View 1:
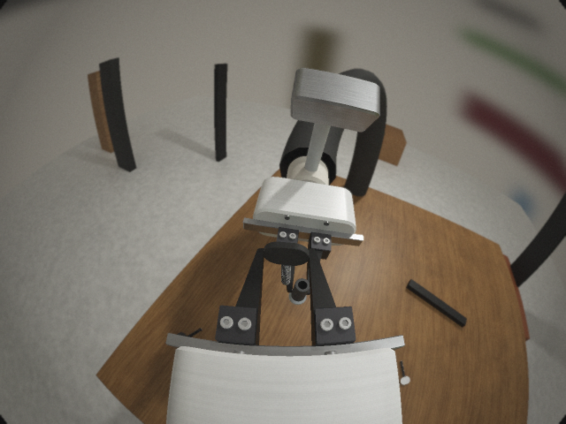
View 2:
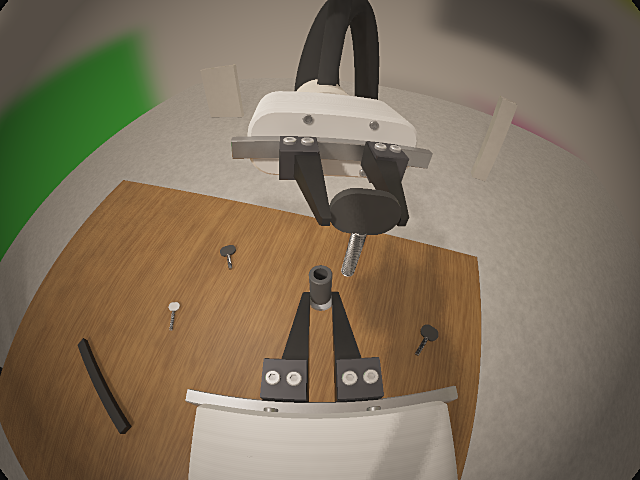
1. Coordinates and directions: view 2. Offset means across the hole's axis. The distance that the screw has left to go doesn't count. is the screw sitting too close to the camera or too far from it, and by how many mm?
too far from the camera, 1.1 mm
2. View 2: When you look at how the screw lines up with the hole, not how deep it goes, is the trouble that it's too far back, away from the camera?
Yes
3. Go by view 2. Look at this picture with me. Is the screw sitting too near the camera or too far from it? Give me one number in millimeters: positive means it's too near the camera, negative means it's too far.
-1.1 mm
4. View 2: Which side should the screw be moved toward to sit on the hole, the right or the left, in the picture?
left
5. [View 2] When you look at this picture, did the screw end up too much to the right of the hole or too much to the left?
right
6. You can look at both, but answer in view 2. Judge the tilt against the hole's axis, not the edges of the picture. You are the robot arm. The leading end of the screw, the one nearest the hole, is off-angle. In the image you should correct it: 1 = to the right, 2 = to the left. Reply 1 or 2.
1
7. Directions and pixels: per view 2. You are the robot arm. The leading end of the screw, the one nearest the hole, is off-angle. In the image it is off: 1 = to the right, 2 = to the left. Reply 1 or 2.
2
